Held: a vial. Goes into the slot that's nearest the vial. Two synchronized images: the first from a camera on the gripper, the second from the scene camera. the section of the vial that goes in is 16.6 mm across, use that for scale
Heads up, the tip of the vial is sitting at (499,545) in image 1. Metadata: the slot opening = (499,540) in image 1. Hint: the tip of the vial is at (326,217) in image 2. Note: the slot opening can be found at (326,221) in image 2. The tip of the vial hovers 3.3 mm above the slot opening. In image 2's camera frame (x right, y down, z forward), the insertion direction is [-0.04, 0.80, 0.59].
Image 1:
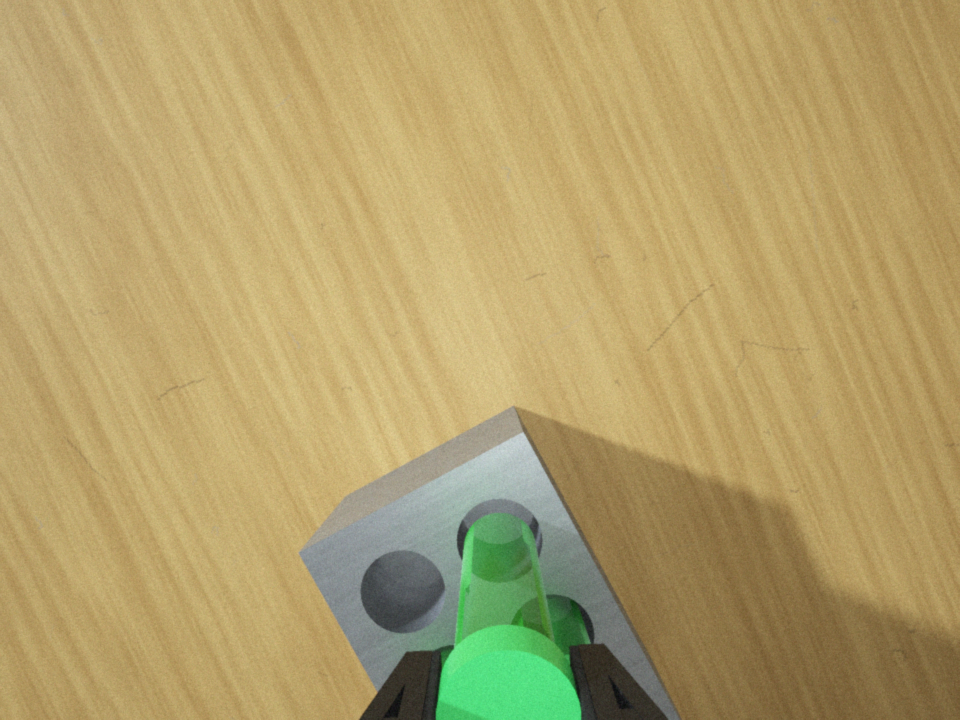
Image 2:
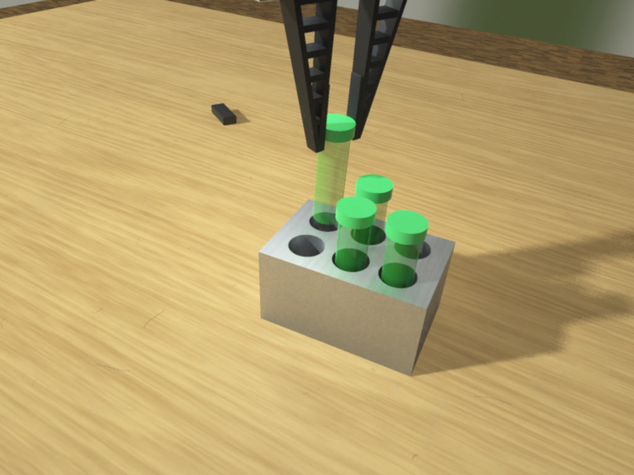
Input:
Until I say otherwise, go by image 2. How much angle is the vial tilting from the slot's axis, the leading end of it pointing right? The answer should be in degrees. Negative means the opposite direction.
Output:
-2

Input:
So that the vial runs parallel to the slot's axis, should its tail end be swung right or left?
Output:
Left

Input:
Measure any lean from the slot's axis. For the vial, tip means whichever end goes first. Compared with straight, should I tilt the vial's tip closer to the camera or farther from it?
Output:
Closer to the camera.
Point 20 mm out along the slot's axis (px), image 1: (501,574)
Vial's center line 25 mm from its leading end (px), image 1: (502,596)
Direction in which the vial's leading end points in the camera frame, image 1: [0.02, -0.10, 0.99]
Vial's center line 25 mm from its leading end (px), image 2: (330,180)
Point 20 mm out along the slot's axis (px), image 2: (328,192)
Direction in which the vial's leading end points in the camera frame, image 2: [-0.07, 0.78, 0.62]
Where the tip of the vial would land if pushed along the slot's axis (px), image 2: (326,221)
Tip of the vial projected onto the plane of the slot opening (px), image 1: (499,540)
